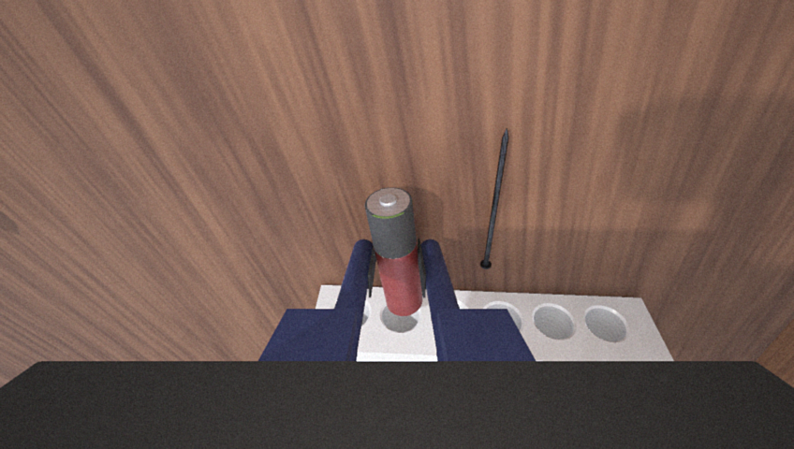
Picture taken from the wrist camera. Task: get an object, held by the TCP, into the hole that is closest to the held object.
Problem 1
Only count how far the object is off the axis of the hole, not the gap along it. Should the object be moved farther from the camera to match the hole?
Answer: No
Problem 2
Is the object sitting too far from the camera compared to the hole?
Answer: Yes
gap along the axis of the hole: 8 mm
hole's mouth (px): (400, 314)
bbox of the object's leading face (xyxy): [386, 286, 422, 316]
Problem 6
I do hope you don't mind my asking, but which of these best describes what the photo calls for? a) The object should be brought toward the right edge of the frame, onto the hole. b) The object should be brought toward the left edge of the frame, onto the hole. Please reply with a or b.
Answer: b
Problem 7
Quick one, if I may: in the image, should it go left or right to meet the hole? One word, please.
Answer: left
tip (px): (404, 300)
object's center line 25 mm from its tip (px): (399, 268)
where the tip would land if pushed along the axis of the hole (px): (404, 310)
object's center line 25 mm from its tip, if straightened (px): (405, 268)
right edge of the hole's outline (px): (419, 314)
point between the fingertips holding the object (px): (396, 248)
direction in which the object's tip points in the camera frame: [0.11, 0.72, 0.68]
